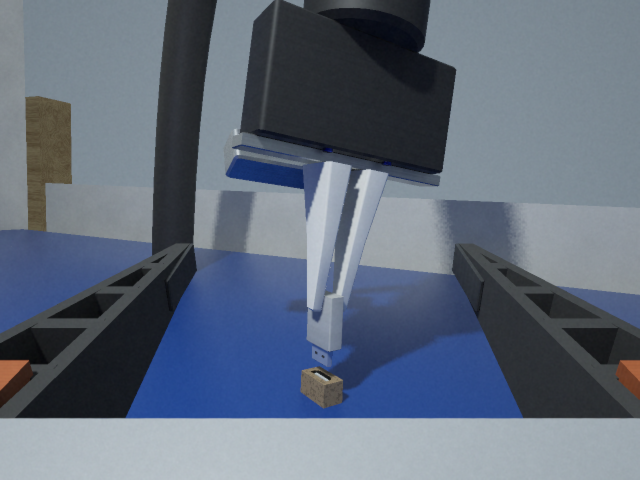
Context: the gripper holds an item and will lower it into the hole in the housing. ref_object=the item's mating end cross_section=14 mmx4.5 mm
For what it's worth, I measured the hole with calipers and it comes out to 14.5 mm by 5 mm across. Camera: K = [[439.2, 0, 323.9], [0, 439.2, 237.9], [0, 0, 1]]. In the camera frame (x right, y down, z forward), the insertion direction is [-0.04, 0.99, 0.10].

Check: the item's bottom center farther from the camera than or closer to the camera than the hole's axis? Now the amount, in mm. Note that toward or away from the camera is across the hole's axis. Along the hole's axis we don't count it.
0 mm

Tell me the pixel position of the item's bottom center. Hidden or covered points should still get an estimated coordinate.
[322, 361]

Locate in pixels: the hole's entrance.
[321, 375]

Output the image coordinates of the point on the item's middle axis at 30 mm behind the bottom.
[325, 305]

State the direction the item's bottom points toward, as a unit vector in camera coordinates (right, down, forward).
[-0.04, 0.99, 0.10]

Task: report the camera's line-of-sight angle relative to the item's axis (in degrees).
69 degrees

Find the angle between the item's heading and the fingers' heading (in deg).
6 degrees

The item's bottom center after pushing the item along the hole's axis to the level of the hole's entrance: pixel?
[322, 375]
